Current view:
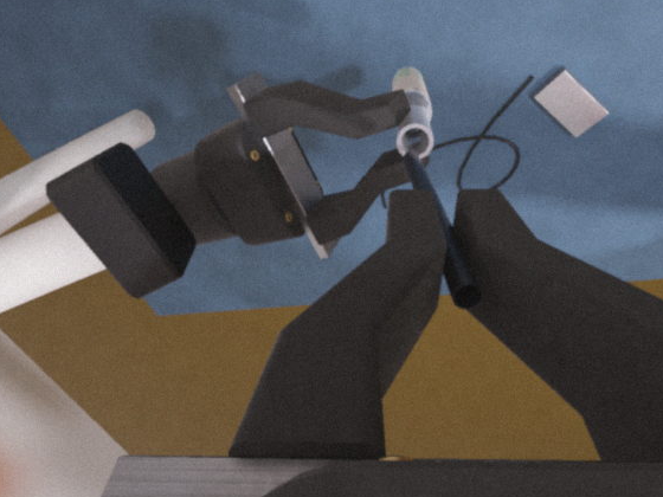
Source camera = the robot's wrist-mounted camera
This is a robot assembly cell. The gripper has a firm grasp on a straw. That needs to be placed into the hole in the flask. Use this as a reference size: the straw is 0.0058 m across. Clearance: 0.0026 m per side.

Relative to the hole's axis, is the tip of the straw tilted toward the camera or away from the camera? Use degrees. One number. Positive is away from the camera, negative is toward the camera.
+1
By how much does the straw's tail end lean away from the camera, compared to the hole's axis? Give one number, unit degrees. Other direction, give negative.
-1
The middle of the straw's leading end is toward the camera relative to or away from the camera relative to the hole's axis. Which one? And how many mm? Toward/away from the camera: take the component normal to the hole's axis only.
away, 1 mm
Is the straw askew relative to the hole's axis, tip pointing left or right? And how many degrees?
left, 5 degrees
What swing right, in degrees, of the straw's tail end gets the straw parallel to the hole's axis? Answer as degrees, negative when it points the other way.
-5
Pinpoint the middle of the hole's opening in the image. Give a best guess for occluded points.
(414, 142)
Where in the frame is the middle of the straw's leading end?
(411, 158)
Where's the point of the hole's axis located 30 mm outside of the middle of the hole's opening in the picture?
(418, 167)
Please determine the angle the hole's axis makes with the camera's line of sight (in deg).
16 degrees
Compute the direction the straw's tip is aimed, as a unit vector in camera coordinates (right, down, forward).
[0.03, -0.46, 0.89]
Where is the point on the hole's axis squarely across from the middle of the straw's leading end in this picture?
(416, 154)
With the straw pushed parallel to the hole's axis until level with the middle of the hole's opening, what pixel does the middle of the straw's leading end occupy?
(409, 145)
